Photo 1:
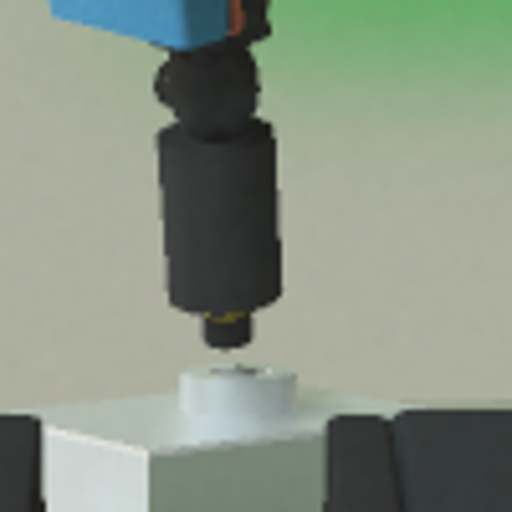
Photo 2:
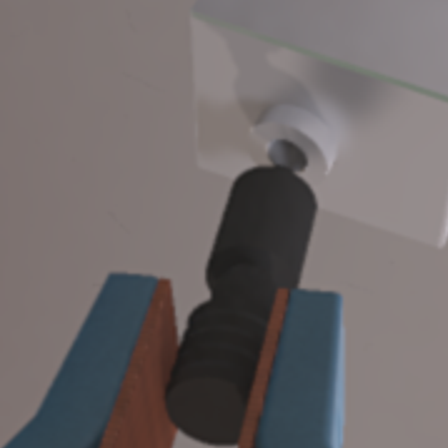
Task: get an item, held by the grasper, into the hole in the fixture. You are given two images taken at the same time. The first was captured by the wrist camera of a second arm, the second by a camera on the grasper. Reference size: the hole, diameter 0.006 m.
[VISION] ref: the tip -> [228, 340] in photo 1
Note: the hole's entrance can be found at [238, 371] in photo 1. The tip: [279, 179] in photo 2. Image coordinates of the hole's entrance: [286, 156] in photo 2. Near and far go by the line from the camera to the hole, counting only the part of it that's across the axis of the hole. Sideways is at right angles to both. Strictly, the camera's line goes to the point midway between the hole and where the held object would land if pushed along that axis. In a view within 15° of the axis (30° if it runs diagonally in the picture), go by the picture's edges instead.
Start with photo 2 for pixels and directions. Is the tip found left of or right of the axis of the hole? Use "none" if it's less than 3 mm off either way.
none
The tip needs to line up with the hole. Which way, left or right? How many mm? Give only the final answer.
Left, 0.7 mm
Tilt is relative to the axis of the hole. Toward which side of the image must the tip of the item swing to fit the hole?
Right
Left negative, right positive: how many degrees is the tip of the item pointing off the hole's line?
-8°
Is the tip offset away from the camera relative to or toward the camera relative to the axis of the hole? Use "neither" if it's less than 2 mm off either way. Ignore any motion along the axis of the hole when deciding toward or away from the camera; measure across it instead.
neither
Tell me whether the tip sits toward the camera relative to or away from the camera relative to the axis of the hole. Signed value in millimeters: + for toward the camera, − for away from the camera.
-1.4
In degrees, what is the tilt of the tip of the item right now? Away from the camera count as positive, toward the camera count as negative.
+14°
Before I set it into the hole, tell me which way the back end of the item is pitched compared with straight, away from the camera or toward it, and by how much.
Toward the camera by 14°
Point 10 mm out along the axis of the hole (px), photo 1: [238, 277]
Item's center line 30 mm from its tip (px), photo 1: [211, 66]
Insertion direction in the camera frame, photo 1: [0.00, 0.97, 0.22]
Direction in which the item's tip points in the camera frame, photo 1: [0.06, 0.88, 0.48]
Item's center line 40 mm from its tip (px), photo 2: [226, 371]
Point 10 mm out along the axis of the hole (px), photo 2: [260, 204]
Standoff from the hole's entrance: 3.2 mm
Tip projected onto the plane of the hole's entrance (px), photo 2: [288, 164]
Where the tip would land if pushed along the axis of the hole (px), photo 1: [228, 370]
